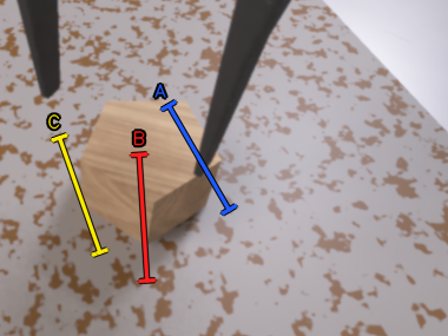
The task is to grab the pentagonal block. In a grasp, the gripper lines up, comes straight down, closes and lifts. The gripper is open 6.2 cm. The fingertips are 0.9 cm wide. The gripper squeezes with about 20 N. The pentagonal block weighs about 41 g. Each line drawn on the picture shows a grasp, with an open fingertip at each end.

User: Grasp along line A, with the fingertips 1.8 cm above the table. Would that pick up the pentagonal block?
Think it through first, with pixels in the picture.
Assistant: Open fingertips: (168, 105) and (229, 209)
Way in: clear.
The fingers overlap it by 1.6 cm from their tips.
Width at the pads: 3.7 cm
Once gripped, the pads press on it about 20° from head-on.
Weight: about 41 g
Center of mass: (146, 167), 2.3 cm horizontally from the middle of where it's gripped
The pads can hold that.
Answer: Yes
